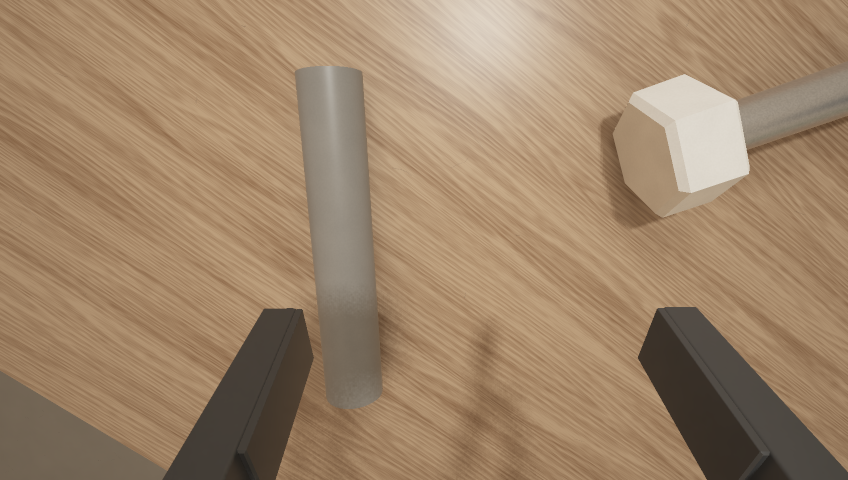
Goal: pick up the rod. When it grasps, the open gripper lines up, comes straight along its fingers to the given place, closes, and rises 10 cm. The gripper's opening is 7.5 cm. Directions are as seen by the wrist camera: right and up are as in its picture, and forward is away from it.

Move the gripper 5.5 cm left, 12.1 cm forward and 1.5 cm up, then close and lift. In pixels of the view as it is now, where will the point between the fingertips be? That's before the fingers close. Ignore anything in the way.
(342, 250)

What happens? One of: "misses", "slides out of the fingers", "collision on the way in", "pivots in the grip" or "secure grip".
secure grip
